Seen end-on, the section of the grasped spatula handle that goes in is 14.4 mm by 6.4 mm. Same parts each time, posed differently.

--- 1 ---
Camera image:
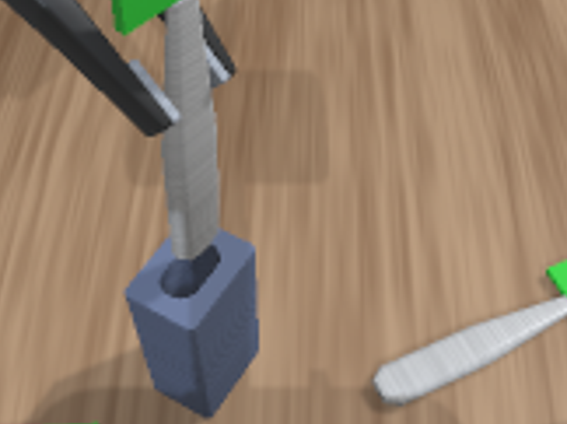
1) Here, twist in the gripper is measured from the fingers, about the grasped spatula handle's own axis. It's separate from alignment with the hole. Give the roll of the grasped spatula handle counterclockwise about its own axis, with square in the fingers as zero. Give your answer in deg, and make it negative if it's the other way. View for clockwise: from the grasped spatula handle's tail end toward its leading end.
-0.1
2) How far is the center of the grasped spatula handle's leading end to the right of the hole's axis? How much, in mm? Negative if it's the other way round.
2.4
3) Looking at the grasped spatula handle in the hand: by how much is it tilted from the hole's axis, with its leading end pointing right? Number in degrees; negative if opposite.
-2.8
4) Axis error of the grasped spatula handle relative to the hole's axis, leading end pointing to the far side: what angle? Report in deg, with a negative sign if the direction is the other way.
0.6
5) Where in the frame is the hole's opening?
[190, 269]
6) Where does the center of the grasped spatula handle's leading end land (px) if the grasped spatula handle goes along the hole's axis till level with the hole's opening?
[198, 265]

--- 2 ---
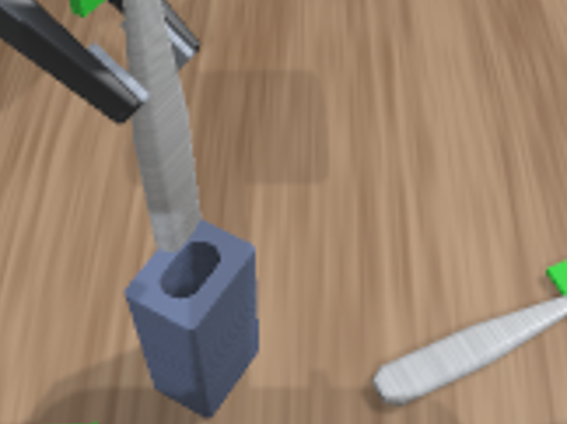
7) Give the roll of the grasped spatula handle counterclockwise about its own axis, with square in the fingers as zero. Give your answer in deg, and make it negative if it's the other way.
0.0
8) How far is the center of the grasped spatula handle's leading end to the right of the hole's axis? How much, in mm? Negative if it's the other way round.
-1.3
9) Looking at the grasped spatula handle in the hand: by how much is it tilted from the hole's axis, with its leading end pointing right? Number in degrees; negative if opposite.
-0.1
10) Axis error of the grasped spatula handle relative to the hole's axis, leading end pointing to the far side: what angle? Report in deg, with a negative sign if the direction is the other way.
0.2
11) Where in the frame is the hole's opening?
[190, 269]
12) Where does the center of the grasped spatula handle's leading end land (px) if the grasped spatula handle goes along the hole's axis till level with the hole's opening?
[185, 273]

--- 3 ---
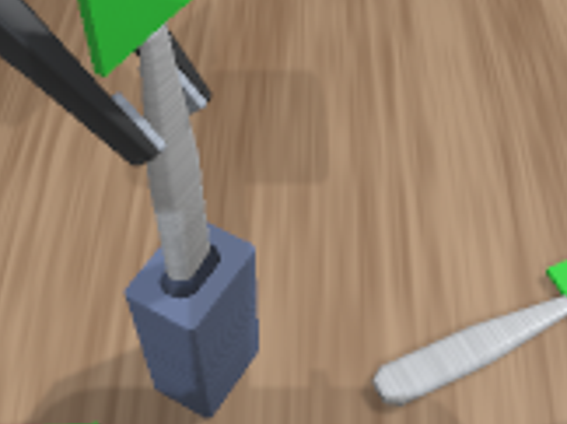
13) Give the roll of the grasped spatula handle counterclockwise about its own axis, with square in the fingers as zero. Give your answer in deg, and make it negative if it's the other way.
0.0
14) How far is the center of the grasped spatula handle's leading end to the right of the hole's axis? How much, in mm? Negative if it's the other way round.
0.0
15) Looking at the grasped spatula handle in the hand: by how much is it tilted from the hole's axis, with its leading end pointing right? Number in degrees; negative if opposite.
0.0
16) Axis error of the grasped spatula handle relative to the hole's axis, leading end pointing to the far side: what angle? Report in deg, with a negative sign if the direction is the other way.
0.0
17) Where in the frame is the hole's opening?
[190, 269]
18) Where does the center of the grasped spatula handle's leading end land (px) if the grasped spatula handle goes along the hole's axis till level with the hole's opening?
[190, 269]
